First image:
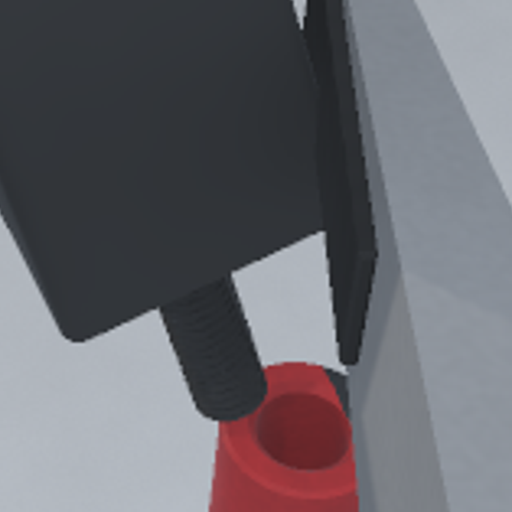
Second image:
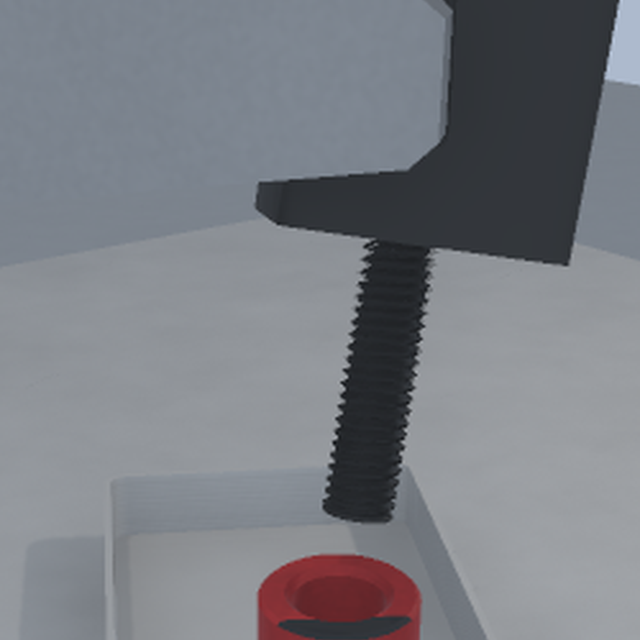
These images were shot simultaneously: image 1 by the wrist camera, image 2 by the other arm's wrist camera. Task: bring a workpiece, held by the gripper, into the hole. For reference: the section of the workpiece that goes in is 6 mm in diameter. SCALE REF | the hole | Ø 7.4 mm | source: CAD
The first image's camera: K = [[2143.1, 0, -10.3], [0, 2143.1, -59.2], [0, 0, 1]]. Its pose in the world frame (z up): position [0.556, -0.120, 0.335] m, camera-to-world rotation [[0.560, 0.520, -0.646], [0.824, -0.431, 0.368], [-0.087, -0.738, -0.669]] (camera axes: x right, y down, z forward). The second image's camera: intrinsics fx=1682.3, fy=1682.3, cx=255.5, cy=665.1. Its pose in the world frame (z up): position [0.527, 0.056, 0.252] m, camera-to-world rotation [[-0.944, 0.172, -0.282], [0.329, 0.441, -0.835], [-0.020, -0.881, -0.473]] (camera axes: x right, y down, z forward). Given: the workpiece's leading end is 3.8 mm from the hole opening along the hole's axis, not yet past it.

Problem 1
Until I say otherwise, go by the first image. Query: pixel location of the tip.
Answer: (231, 393)
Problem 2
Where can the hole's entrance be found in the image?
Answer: (304, 425)
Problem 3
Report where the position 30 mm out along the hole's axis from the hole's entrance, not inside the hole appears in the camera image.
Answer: (348, 152)
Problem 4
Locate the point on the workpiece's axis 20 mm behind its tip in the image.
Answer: (165, 208)
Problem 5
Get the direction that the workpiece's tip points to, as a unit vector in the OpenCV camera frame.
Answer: [0.30, 0.77, 0.56]
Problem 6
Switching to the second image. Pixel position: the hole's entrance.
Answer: (339, 592)
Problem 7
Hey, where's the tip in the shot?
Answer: (357, 515)
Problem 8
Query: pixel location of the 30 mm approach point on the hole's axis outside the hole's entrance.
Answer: (349, 221)
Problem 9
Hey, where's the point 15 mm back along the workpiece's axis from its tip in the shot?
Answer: (387, 328)
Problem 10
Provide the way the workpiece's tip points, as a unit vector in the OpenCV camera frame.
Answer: [-0.14, 0.94, 0.30]
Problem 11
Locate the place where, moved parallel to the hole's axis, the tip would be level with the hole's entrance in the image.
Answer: (355, 555)
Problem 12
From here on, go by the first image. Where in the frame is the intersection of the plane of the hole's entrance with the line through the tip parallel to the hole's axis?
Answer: (227, 424)
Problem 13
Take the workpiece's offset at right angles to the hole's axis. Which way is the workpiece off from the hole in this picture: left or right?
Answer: left
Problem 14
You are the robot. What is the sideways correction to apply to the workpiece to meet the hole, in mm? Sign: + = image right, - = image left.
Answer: +5.9 mm
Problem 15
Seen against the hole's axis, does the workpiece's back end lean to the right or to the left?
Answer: Left
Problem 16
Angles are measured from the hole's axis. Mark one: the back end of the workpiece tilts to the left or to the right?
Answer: left
